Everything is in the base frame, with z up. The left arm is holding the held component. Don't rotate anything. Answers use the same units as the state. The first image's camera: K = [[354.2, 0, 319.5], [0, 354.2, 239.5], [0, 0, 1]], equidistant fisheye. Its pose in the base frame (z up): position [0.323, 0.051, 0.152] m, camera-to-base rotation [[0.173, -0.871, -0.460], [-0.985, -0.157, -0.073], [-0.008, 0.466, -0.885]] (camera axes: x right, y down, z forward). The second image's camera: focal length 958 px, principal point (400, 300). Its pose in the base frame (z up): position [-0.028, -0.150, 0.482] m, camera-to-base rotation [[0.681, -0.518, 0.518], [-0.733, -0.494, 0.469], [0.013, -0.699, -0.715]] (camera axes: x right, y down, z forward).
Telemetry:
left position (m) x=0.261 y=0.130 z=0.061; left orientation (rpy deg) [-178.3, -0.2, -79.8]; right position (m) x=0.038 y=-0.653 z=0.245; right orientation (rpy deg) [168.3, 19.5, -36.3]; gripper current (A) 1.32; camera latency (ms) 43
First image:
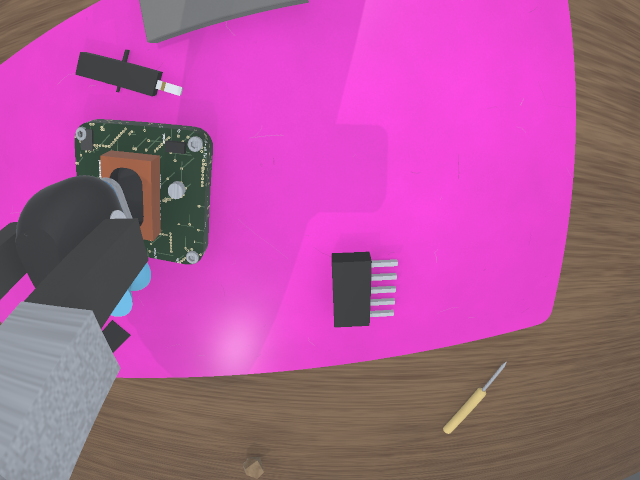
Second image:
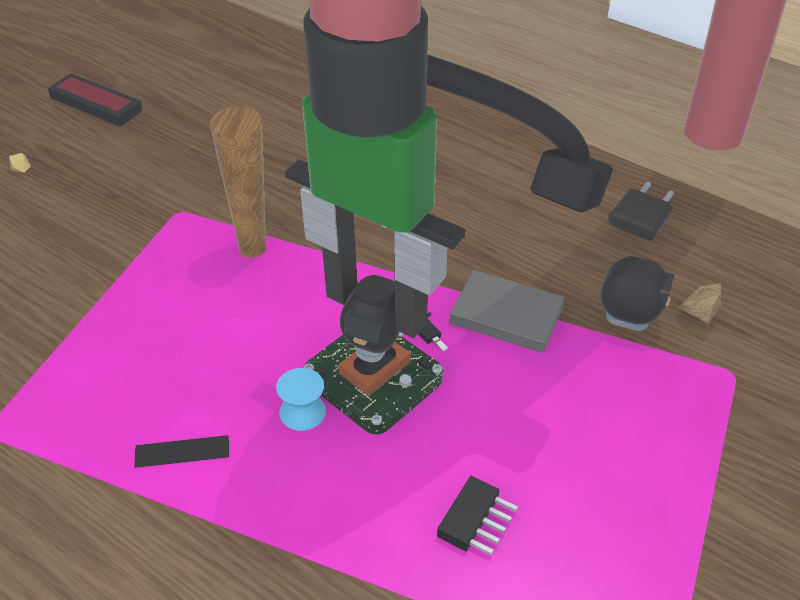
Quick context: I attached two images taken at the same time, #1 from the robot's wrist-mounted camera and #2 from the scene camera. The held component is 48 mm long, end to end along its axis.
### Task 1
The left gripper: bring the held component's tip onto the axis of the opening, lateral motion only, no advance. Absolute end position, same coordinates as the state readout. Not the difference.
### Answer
x=0.261 y=0.130 z=0.061
